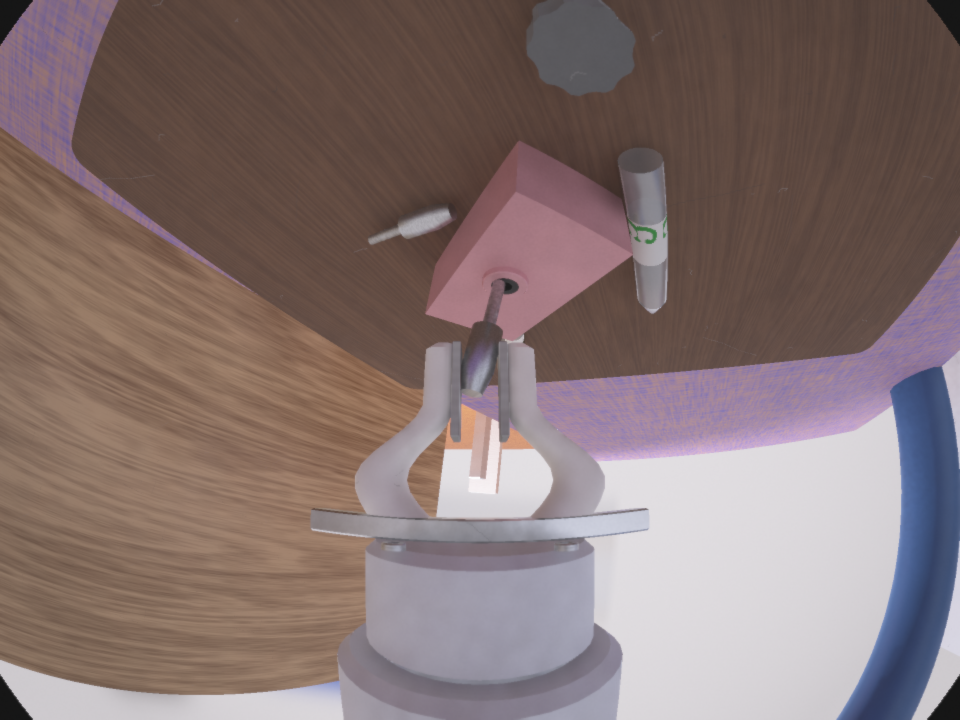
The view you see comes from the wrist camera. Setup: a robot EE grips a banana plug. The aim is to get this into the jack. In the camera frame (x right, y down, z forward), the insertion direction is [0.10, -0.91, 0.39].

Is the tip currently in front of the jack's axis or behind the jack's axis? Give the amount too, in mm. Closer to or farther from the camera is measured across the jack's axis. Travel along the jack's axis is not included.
in front, 3 mm

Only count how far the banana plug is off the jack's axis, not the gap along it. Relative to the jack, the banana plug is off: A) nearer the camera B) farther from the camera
A

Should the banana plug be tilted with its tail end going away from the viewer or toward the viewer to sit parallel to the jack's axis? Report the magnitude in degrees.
away, 1°

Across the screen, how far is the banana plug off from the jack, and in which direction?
2 mm to the left

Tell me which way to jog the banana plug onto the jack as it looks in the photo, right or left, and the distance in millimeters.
Right, 2 millimeters

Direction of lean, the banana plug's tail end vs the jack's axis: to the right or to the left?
left
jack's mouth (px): [504, 286]
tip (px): [499, 282]
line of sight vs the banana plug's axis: 53°
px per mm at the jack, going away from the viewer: 1.8
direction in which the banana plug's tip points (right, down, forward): [0.22, -0.89, 0.40]
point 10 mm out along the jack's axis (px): [502, 312]

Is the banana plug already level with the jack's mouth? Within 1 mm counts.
yes
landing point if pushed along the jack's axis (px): [499, 281]
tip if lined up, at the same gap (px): [504, 287]
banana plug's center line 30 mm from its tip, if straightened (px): [491, 369]
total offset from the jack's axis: 3 mm
